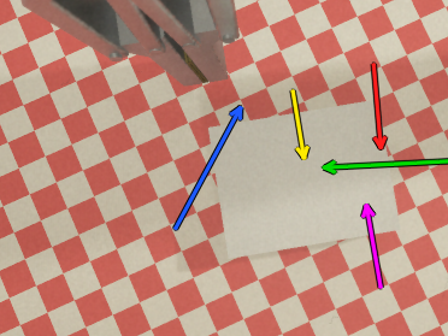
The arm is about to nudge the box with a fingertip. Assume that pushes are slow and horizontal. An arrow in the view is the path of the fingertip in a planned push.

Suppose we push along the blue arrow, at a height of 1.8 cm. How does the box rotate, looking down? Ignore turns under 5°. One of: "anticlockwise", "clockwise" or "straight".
clockwise
